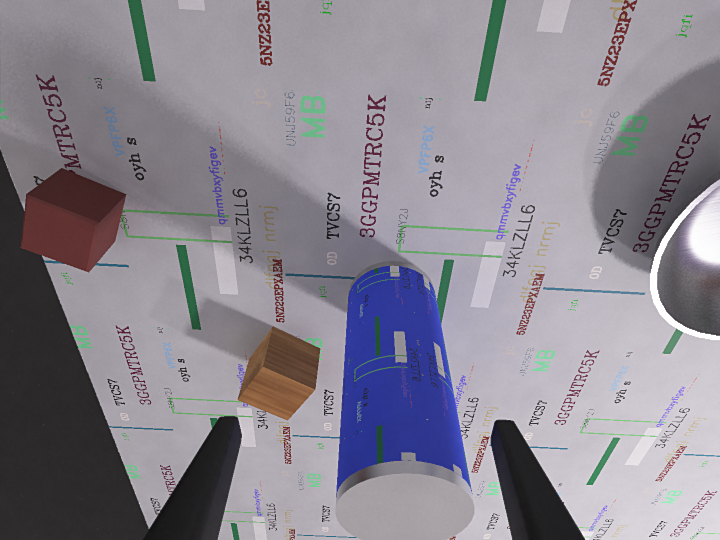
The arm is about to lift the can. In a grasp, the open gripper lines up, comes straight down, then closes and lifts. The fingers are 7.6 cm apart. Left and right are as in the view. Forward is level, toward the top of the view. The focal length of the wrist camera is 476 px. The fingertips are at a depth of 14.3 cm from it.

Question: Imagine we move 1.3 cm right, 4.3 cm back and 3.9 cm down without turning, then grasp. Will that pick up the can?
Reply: Yes.

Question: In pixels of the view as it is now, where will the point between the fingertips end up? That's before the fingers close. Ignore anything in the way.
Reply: [397, 414]

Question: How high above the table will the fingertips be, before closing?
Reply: 10.1 cm

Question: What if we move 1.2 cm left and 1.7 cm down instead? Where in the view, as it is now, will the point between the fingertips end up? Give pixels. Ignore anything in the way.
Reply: [329, 384]

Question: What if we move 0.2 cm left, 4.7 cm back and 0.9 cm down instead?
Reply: [360, 487]

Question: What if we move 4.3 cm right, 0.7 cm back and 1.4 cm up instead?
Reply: [515, 488]

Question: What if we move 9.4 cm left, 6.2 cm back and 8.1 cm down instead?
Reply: [184, 370]

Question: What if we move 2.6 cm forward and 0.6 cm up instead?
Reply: [366, 386]

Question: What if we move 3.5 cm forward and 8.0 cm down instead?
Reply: [367, 202]

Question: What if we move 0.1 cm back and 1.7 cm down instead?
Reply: [366, 389]

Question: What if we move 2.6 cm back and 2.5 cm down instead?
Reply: [365, 417]
